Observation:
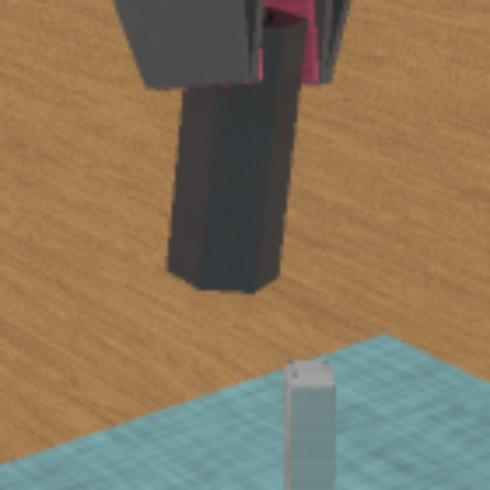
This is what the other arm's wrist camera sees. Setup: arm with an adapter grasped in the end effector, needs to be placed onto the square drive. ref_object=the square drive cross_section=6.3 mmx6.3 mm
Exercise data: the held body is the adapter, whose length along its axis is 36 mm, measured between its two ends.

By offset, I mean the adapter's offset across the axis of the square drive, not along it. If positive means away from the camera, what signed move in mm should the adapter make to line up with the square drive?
-1.7 mm
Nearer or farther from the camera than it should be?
farther
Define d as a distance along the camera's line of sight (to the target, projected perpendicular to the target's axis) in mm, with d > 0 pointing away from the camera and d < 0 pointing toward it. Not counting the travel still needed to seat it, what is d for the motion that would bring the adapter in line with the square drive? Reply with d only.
-1.7
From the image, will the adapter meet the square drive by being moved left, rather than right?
No
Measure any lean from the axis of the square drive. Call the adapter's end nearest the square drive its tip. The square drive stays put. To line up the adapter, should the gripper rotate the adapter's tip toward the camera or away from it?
Rotate the tip 4° away from the camera.
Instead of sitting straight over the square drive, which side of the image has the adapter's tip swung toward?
Left
